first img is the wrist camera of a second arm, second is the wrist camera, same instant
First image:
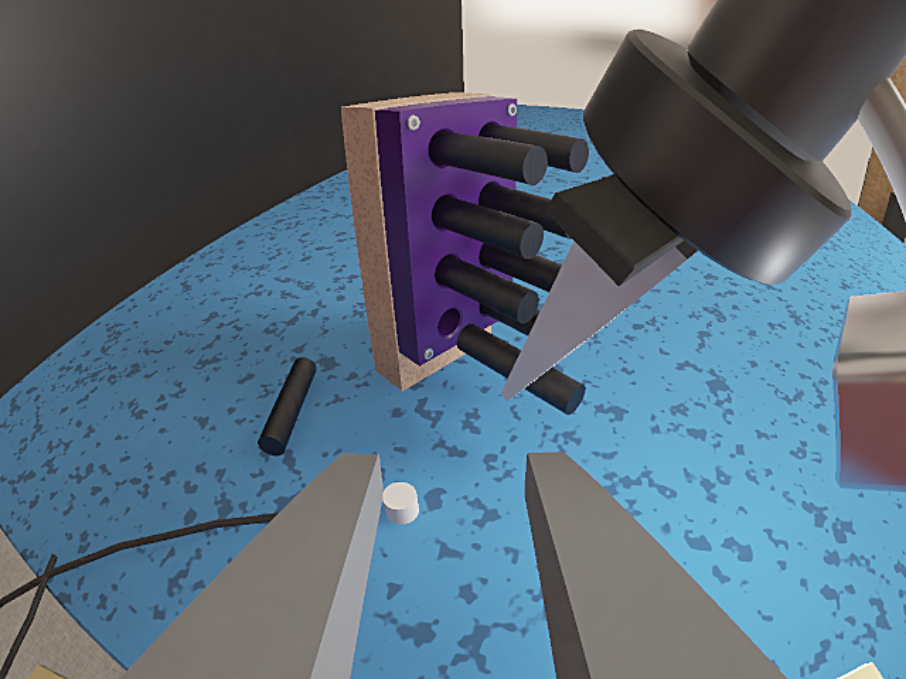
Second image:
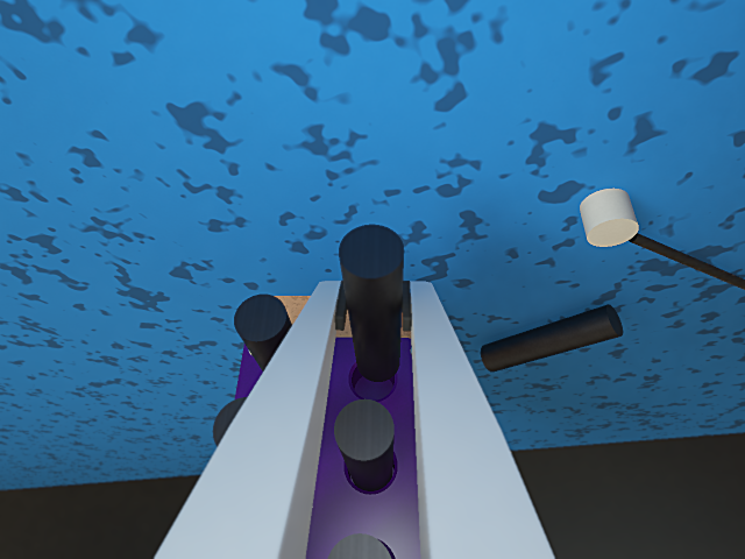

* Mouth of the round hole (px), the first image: (450, 323)
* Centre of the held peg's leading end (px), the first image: (467, 337)
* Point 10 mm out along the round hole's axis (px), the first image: (464, 330)
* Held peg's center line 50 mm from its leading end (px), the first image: (547, 383)
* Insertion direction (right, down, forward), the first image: [-0.68, -0.40, 0.61]
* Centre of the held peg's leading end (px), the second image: (378, 361)
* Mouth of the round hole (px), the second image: (373, 378)
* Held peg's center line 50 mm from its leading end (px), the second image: (373, 285)
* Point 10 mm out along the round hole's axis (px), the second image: (372, 368)
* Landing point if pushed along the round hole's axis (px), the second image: (378, 375)
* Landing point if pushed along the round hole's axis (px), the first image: (447, 326)
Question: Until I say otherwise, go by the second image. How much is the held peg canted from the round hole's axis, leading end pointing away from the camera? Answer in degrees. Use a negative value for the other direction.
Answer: -1
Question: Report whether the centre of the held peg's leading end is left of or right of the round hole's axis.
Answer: Right
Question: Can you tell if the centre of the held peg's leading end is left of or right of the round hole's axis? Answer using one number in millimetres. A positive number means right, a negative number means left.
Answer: +2
